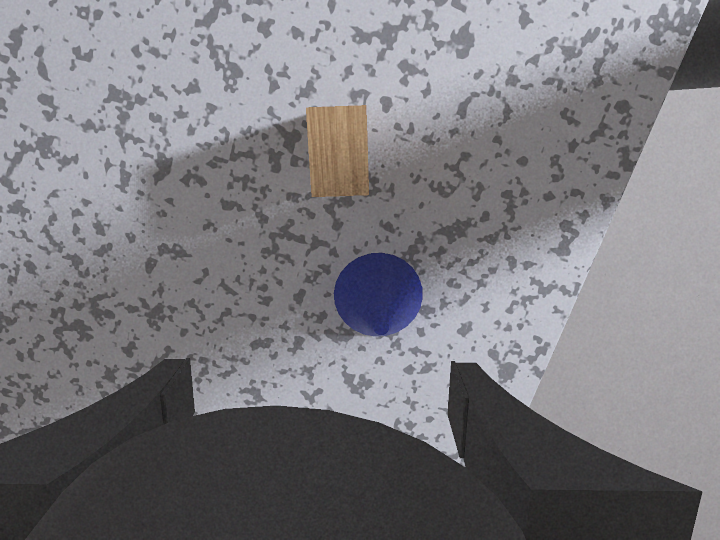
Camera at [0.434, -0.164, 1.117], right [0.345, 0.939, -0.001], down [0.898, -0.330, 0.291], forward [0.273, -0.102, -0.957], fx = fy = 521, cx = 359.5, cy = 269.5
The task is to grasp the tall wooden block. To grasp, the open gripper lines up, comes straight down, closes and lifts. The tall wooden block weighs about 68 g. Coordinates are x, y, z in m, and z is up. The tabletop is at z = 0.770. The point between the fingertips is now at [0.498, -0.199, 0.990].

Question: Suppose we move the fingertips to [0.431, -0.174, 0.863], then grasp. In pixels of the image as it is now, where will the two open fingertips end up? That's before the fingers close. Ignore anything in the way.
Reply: [262, 112] and [413, 114]

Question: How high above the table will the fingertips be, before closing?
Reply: 0.093 m

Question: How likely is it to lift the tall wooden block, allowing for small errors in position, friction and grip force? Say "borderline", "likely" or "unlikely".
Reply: likely
